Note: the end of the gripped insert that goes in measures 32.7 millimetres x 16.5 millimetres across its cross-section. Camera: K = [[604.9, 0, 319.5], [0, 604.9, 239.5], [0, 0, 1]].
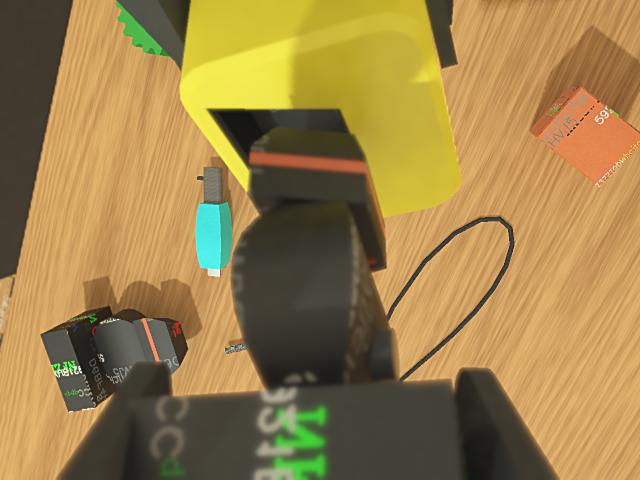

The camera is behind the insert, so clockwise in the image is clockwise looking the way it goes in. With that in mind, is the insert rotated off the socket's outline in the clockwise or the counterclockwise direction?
It's rotated off in the clockwise direction.

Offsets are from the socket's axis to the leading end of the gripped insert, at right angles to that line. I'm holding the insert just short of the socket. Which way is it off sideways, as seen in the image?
Right.

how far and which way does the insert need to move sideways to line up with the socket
4.5 mm left

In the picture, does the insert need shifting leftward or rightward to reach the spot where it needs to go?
It needs shifting leftward.

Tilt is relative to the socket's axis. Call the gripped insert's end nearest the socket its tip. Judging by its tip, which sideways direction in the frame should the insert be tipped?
Left

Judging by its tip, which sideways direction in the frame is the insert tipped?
Right

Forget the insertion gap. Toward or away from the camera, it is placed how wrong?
Too much toward the camera

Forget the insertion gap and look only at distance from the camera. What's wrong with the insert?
Too close to the camera.
